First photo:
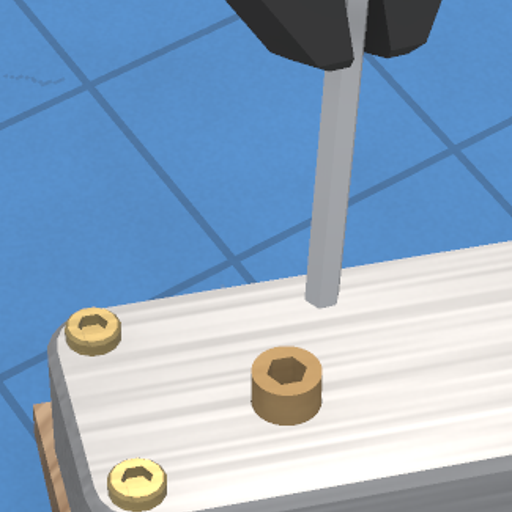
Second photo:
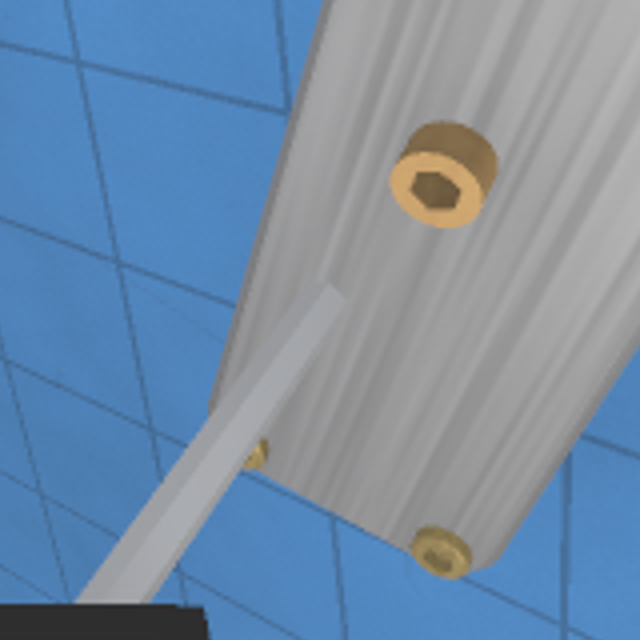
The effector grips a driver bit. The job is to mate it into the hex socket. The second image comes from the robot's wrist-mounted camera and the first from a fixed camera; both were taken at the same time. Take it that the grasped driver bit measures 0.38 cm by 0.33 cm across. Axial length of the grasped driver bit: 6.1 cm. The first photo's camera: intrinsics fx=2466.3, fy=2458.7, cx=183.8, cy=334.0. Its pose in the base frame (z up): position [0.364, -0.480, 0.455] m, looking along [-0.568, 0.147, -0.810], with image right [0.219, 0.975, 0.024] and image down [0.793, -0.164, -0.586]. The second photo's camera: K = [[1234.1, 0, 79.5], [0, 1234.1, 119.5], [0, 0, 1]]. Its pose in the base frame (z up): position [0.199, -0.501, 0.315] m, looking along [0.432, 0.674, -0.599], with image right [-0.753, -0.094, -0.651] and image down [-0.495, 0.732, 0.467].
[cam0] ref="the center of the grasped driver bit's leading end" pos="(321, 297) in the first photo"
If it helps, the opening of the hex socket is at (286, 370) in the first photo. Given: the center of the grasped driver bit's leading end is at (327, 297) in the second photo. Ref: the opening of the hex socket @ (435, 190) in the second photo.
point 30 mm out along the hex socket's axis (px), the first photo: (290, 156)
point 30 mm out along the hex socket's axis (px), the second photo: (294, 457)
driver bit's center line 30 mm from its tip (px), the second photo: (114, 599)
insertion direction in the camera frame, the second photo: [0.50, -0.55, 0.67]
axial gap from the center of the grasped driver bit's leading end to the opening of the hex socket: 14 mm
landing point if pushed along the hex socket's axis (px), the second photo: (386, 194)
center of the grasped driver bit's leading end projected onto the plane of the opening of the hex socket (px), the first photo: (318, 389)
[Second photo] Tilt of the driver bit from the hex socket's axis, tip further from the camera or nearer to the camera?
nearer
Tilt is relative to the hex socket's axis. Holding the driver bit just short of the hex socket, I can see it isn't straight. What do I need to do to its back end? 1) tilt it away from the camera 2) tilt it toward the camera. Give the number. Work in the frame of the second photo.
2
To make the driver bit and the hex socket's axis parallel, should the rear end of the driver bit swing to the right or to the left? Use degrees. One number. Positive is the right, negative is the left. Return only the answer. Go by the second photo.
4
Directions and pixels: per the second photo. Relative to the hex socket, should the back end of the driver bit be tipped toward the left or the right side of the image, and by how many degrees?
Toward the right side, 4 degrees
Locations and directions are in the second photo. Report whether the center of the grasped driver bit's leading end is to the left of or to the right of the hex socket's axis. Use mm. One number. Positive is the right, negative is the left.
-3
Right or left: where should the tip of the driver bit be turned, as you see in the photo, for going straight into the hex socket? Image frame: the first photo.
right
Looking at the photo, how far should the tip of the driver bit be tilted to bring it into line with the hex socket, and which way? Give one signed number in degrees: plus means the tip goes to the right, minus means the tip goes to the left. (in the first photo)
3°
